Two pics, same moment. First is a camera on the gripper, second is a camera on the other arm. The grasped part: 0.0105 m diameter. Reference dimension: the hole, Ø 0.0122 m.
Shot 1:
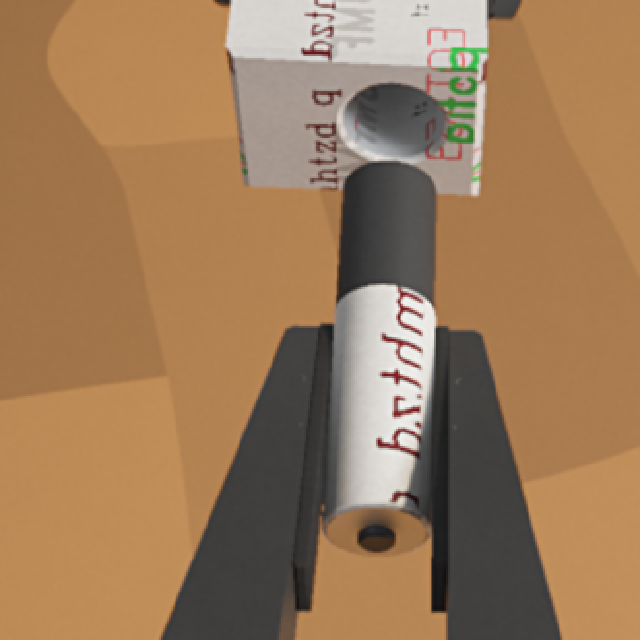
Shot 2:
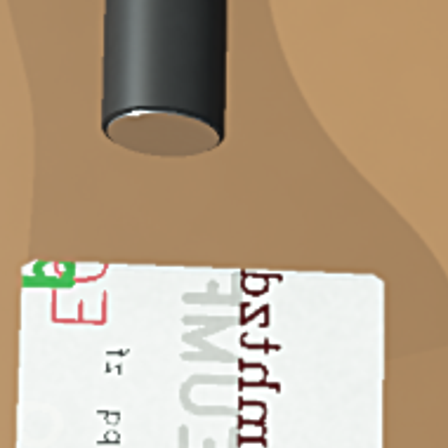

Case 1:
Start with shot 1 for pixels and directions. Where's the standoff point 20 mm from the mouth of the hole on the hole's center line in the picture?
(389, 254)
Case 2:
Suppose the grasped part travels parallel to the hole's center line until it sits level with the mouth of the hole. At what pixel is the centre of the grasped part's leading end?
(393, 104)
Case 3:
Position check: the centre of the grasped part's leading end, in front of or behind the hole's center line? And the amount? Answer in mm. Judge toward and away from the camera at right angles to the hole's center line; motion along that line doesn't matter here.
3.3 mm in front
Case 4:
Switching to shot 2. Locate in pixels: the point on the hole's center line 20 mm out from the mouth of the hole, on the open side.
(166, 78)
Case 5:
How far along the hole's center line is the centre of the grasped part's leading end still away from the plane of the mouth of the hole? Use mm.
13.5 mm
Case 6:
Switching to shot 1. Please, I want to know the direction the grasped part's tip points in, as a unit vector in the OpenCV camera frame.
[-0.03, -0.84, 0.54]
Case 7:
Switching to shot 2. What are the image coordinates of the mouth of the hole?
(161, 300)
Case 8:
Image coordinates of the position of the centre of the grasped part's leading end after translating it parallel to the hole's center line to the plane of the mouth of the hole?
(159, 288)
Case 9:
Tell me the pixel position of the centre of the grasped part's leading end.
(163, 135)
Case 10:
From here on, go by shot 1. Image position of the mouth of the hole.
(394, 125)
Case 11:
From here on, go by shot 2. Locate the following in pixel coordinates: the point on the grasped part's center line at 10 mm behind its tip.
(166, 23)
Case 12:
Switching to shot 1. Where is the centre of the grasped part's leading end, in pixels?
(390, 190)
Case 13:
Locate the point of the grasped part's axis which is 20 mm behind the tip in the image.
(384, 333)
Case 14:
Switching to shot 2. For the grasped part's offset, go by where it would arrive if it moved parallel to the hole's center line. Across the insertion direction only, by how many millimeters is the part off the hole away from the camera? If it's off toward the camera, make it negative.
-3.3 mm
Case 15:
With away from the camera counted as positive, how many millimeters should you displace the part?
3.3 mm
